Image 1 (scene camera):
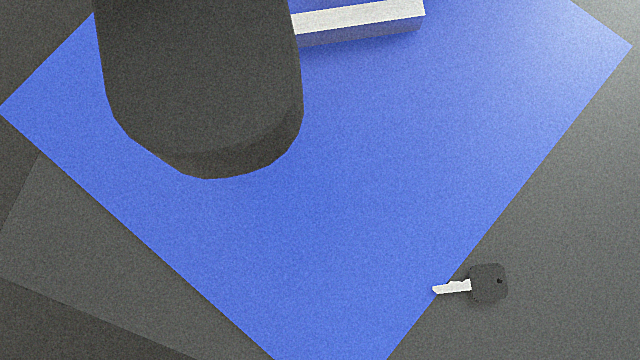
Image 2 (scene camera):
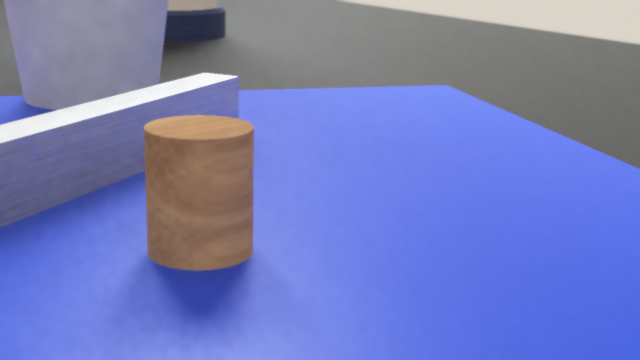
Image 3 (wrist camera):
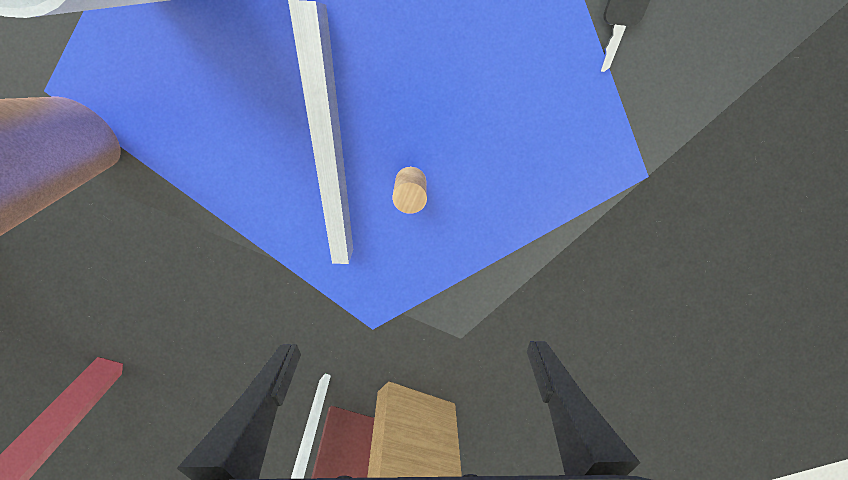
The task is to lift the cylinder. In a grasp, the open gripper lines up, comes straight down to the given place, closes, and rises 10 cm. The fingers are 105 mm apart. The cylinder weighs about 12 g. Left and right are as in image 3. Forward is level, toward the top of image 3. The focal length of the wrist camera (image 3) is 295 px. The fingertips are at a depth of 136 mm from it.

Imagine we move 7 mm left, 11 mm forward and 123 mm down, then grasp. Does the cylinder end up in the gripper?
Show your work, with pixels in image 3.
Open fingertips: (340, 202) and (474, 200)
Their height above the table: 44 mm
Way in: clear.
Between the pads: nothing. They close 10 mm short of it.
Answer: No

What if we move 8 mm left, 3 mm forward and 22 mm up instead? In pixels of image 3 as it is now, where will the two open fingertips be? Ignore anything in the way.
(259, 394) and (526, 390)
